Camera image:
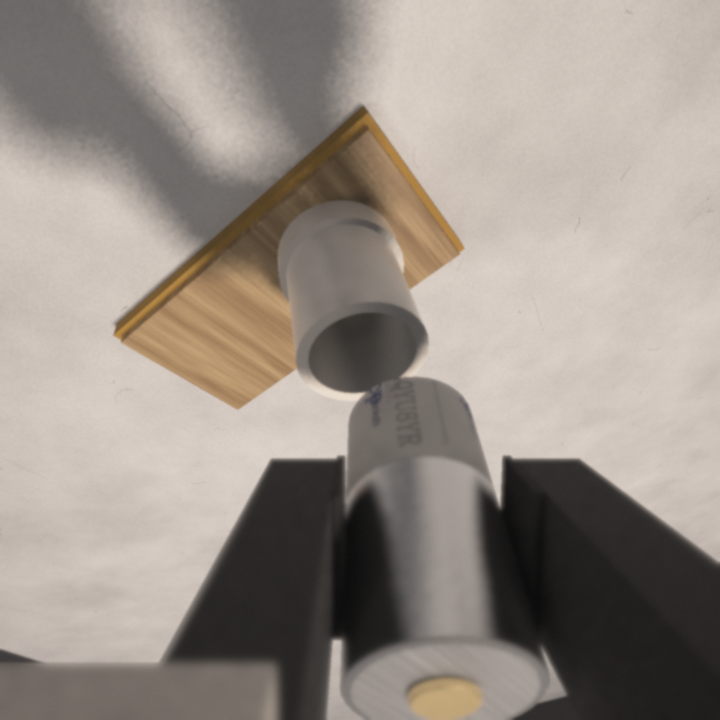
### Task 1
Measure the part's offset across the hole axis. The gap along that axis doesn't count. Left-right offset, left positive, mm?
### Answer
-5.8 mm

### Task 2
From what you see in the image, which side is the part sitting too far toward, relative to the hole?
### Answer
The right

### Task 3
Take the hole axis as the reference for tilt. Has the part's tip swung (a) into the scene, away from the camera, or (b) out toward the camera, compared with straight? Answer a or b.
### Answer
a

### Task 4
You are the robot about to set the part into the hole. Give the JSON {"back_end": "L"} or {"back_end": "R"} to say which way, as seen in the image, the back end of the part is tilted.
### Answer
{"back_end": "L"}

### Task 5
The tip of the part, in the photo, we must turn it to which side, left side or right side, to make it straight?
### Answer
left

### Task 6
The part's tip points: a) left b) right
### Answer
b
